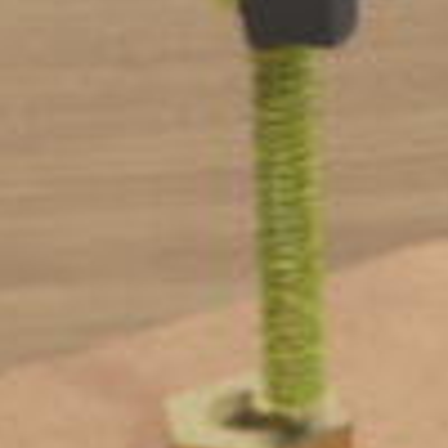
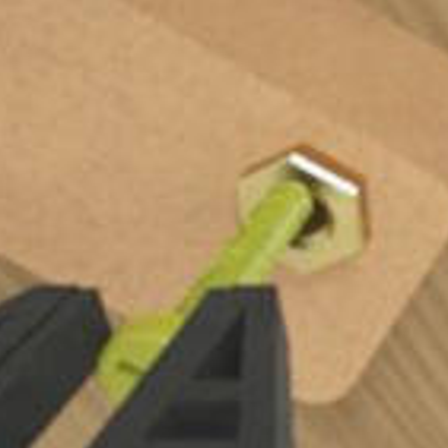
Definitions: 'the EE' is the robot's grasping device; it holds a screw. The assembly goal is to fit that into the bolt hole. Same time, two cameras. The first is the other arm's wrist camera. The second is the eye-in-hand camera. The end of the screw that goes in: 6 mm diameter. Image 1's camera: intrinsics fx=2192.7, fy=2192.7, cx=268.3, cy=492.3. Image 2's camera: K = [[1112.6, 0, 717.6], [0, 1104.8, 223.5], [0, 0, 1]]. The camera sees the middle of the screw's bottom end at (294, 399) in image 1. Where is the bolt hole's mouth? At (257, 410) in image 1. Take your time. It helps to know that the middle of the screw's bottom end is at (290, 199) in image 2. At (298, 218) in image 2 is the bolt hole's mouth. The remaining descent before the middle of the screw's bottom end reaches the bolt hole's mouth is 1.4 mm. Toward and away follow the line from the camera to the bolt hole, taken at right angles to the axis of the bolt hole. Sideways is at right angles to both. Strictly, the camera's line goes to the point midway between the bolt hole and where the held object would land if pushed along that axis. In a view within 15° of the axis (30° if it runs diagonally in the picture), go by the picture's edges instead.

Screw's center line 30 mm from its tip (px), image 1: (281, 74)
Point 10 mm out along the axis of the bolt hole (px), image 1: (252, 307)
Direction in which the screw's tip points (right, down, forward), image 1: [0.04, 0.89, 0.45]
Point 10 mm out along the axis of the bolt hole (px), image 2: (272, 255)
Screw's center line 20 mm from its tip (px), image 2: (232, 277)
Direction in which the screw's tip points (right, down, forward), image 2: [-0.01, -0.47, 0.88]
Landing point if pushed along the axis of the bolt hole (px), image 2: (293, 194)
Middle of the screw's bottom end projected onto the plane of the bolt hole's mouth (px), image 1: (295, 413)
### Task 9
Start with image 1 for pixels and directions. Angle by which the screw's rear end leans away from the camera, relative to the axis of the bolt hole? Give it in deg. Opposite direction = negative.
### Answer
-0.3
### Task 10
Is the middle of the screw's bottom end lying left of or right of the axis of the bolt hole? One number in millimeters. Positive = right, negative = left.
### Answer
3
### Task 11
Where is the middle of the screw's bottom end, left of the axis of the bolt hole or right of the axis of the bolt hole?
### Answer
Right
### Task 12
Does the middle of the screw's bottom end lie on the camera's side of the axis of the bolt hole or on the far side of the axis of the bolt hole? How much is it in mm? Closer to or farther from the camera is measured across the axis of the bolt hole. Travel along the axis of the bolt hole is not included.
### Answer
Camera's side, 1 mm
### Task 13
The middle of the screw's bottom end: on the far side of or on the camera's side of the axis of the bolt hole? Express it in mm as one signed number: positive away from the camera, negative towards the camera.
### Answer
-1
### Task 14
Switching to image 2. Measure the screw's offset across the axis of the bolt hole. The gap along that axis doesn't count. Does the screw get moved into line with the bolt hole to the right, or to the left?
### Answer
right
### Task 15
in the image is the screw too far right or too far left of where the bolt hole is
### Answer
too far left
